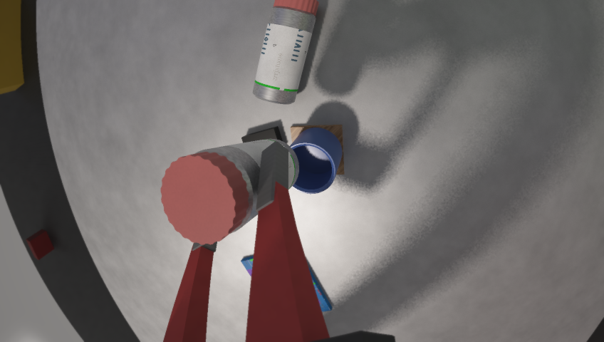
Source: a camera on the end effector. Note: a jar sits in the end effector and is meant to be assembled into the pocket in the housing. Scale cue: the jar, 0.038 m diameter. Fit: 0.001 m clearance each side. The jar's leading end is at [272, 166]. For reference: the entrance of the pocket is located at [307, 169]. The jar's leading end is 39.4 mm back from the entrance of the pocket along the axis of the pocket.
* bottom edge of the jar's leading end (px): [271, 190]
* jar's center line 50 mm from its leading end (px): [240, 181]
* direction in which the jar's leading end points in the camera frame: [0.24, -0.16, 0.96]
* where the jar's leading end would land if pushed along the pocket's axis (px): [289, 146]

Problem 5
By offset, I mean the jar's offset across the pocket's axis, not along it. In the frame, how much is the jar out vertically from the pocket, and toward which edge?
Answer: 18.9 mm, toward the top edge

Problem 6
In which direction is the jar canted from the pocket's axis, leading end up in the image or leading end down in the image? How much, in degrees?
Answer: down, 16 degrees

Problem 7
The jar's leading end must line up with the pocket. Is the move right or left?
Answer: right

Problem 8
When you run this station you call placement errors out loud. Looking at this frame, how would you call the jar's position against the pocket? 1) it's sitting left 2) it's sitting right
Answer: 1

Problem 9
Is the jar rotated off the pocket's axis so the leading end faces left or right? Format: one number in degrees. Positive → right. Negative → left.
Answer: 0
